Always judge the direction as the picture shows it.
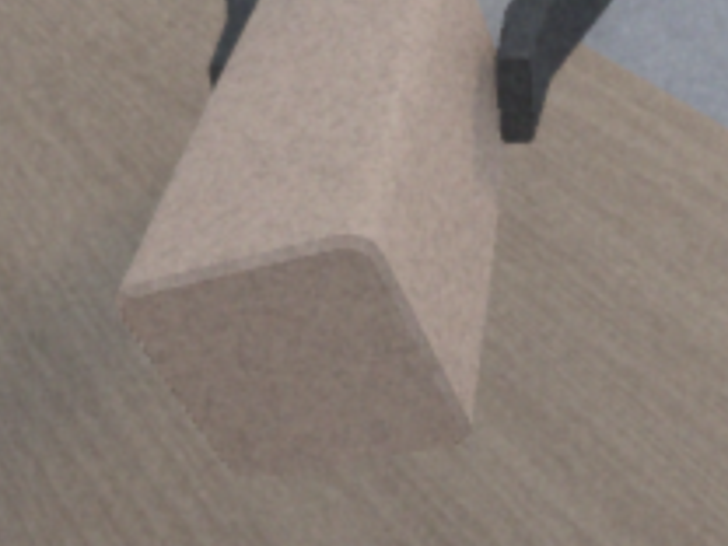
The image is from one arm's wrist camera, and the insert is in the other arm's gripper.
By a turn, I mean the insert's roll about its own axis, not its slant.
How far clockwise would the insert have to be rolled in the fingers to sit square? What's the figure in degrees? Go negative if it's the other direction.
+16
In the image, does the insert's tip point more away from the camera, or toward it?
toward
